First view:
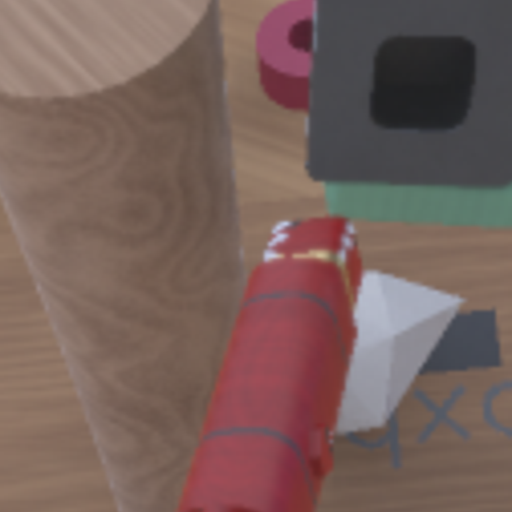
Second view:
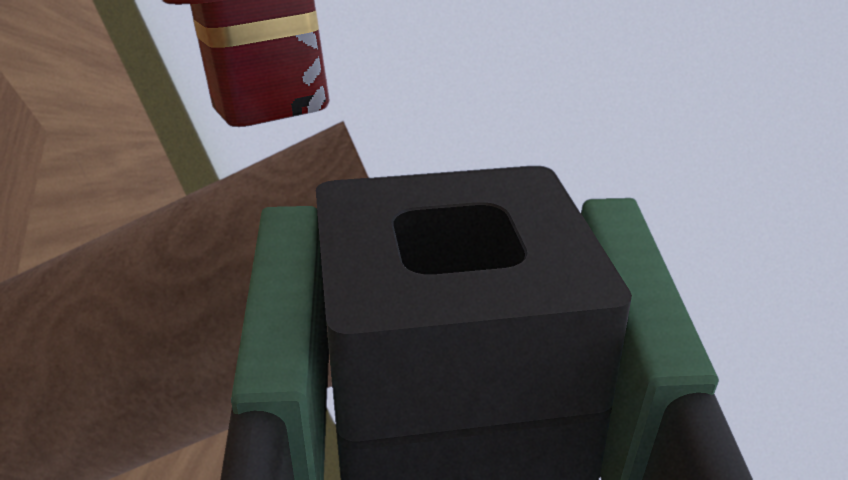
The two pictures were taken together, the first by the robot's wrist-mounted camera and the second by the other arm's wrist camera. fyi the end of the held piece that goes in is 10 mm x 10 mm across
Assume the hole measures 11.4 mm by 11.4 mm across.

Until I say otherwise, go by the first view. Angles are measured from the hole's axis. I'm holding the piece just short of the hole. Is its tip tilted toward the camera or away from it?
Toward the camera.

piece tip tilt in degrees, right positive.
9

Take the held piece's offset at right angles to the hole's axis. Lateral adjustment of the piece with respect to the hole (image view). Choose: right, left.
Right

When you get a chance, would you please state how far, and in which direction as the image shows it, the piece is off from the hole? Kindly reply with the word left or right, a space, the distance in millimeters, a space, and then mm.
left 12.4 mm

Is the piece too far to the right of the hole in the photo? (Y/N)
N

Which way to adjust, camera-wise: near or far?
Near.

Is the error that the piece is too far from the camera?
Yes

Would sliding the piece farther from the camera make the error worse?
Yes

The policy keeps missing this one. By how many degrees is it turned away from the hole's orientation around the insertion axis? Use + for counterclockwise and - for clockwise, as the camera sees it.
16°

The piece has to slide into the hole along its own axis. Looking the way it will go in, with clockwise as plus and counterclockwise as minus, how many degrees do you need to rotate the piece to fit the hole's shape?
+16°

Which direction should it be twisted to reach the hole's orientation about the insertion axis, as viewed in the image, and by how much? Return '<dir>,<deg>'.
clockwise,16
